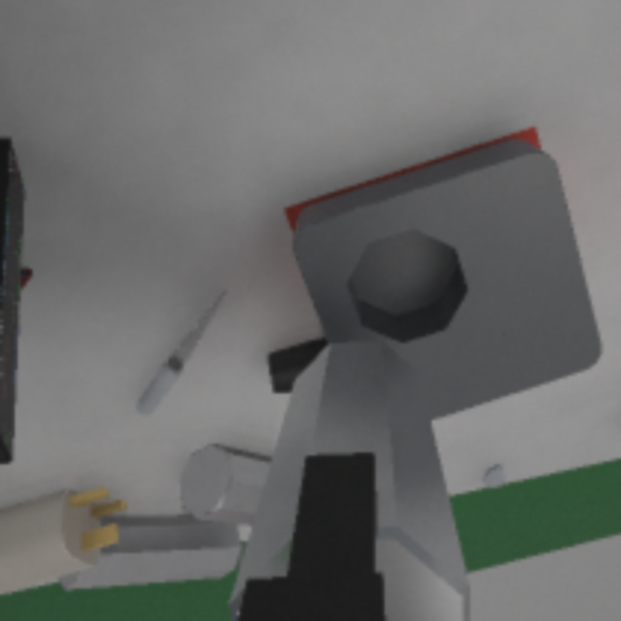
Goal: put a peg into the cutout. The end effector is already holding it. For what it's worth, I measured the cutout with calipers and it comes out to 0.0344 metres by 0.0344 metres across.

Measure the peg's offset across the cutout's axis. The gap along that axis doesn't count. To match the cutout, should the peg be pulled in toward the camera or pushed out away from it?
Pulled in

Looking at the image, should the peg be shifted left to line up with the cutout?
No

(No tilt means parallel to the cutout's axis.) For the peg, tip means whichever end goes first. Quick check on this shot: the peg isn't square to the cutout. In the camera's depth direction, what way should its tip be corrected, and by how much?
Toward the camera, 10°
